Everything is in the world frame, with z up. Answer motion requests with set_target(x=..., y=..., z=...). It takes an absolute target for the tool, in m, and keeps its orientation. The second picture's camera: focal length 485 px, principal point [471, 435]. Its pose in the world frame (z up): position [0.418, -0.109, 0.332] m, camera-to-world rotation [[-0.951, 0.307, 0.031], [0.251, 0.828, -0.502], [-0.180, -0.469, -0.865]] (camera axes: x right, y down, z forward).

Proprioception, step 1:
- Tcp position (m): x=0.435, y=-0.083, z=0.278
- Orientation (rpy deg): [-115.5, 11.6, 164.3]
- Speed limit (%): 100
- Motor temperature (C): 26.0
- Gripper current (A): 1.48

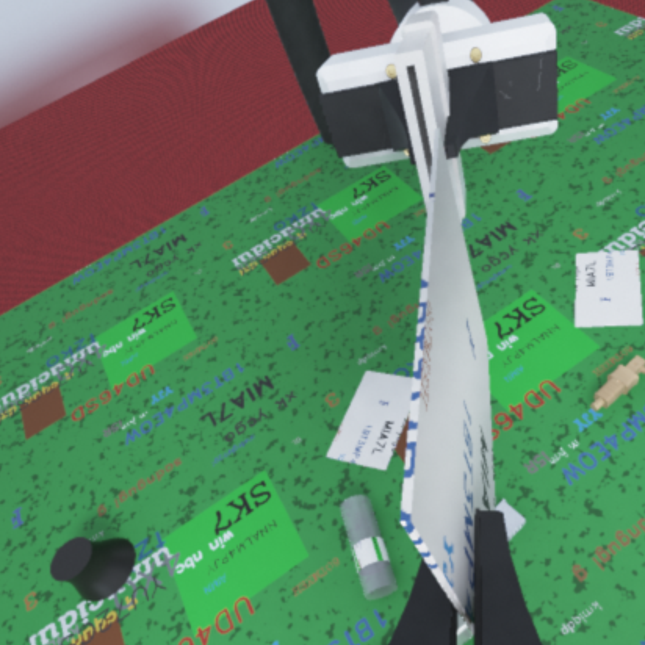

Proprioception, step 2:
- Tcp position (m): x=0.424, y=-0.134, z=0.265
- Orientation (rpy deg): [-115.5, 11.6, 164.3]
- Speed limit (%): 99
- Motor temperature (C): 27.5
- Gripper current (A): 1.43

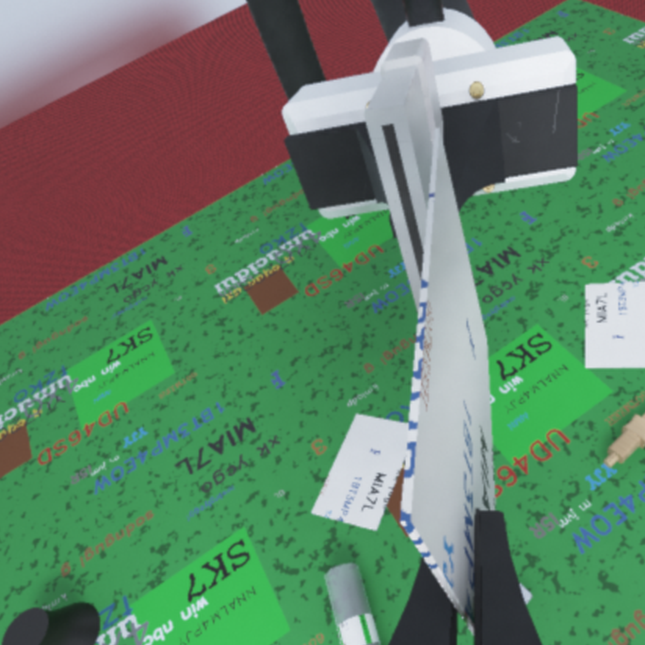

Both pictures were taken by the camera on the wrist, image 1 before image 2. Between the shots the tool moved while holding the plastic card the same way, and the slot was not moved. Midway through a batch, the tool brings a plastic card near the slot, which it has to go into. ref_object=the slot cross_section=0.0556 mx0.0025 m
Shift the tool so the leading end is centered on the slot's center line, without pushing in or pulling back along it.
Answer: set_target(x=0.435, y=-0.137, z=0.265)
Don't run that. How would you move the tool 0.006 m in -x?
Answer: set_target(x=0.418, y=-0.134, z=0.265)
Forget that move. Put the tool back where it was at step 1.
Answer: set_target(x=0.435, y=-0.083, z=0.278)
